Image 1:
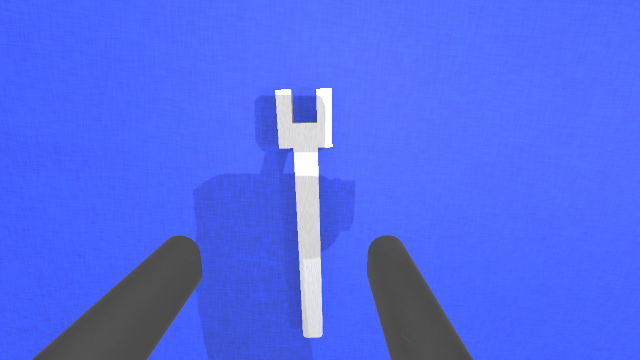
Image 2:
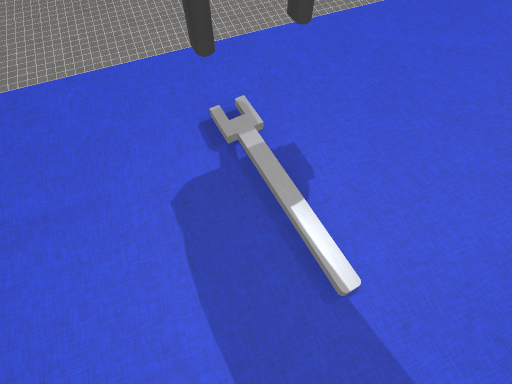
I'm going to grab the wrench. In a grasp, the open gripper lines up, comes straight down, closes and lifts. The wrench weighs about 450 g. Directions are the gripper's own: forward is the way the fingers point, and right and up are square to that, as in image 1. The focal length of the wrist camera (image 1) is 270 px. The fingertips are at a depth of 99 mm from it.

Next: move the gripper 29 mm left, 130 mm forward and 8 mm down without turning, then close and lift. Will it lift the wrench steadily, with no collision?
No.

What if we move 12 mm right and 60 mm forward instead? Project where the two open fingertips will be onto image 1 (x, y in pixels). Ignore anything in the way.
(267, 203) and (370, 203)

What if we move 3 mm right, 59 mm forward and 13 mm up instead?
(248, 182) and (354, 182)

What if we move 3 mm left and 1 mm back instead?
(194, 261) and (359, 260)

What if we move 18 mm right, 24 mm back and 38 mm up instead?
(218, 176) and (465, 176)

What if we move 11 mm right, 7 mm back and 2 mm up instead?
(227, 264) and (403, 264)

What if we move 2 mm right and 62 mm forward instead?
(249, 201) and (351, 201)
